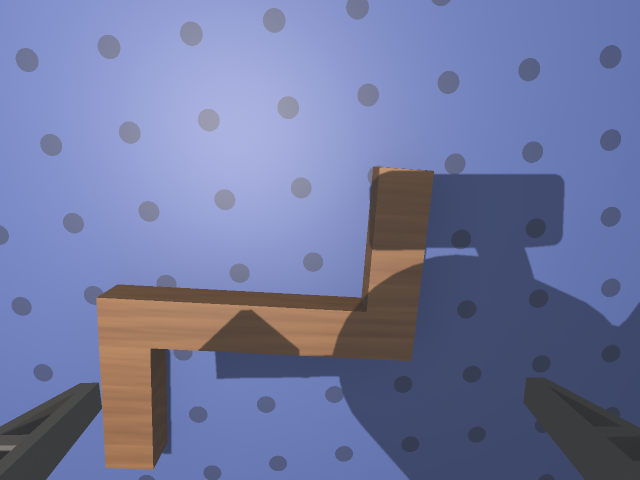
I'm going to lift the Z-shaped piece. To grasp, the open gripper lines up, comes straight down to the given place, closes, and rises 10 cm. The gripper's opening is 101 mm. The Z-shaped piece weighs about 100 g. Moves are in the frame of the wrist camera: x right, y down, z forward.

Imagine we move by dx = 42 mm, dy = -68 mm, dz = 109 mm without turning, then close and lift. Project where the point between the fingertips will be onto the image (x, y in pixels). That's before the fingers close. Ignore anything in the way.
(397, 178)

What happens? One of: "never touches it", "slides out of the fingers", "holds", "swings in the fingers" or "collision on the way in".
holds
